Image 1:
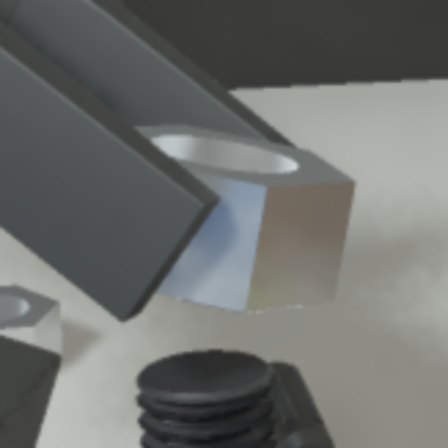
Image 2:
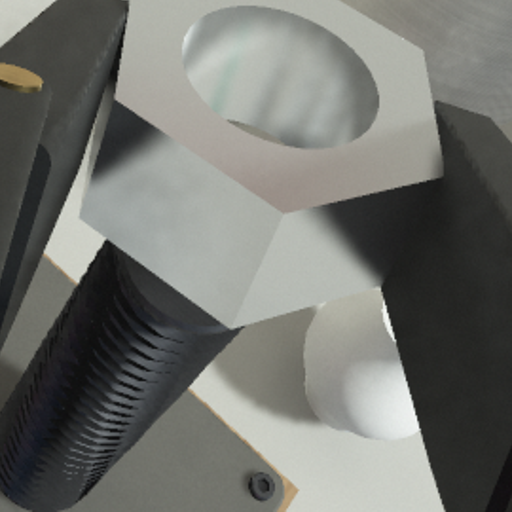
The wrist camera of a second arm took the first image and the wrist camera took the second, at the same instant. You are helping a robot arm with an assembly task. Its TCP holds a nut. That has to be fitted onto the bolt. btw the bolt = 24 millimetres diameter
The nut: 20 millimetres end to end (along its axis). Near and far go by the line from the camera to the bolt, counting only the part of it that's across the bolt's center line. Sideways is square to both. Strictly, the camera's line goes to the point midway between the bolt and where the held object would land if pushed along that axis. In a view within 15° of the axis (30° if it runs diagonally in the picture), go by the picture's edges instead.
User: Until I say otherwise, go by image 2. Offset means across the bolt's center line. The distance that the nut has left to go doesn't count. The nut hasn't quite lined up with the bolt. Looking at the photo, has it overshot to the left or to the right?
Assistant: It has overshot to the left.

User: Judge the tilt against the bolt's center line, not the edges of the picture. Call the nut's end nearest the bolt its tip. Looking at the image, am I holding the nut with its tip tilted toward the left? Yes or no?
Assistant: No

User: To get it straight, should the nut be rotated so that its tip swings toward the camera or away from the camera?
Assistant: Away from the camera

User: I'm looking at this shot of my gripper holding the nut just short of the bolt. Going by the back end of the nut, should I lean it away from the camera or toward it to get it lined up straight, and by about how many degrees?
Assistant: Toward the camera, 9°

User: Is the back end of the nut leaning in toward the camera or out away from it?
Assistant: away
